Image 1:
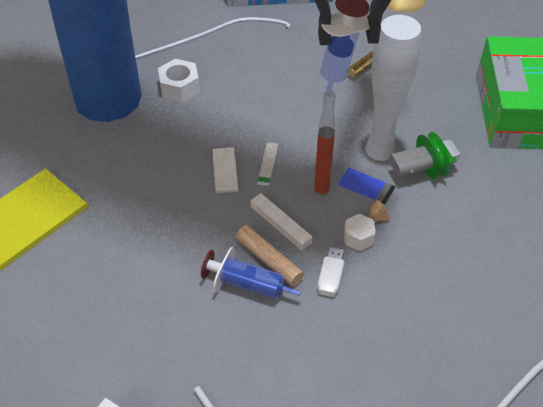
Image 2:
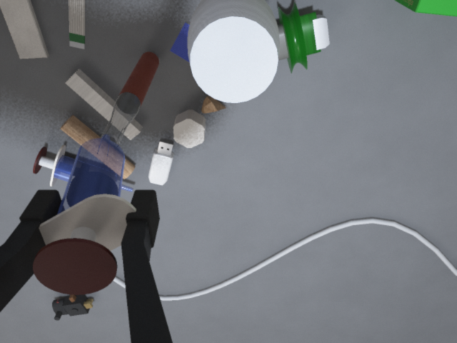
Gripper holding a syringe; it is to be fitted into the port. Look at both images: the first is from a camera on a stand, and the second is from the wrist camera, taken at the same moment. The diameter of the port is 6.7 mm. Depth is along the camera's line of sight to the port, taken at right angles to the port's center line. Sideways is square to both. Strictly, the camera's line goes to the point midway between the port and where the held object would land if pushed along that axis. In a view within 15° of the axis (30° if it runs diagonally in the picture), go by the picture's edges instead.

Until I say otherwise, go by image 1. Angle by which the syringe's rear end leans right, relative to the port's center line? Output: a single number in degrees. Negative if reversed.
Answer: 8.5
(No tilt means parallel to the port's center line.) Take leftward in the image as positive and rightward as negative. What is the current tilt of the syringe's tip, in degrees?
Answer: 8.5°
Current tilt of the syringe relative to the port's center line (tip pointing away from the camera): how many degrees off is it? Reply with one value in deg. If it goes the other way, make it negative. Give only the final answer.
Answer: -1.5
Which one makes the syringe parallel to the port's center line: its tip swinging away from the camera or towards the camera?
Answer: Away
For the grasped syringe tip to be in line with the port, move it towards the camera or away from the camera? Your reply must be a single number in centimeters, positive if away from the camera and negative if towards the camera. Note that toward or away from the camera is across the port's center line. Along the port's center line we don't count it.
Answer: -0.24
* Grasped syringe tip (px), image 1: (328, 91)
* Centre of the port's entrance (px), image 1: (329, 93)
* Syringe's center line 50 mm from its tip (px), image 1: (342, 41)
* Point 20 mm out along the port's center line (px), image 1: (331, 74)
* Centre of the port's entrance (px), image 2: (109, 141)
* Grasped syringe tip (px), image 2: (106, 137)
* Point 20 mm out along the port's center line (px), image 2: (97, 164)
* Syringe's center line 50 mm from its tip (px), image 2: (91, 203)
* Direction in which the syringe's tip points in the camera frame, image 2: [-0.15, -0.57, 0.81]
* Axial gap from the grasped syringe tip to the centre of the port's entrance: 0.04 cm
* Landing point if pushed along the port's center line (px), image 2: (106, 137)
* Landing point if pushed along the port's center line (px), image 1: (328, 91)
